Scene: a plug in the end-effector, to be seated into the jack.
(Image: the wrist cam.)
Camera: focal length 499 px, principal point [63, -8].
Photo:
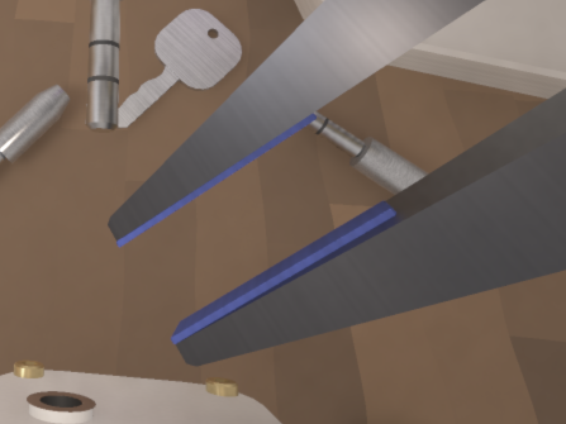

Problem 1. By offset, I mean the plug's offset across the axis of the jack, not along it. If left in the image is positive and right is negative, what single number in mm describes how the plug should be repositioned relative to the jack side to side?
+5.1 mm

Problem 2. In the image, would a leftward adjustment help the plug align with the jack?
Yes

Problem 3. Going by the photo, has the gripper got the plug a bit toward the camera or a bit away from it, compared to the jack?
A bit away from the camera, 2.7 mm.

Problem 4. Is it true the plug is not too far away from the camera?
No

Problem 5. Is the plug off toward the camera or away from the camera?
away from the camera
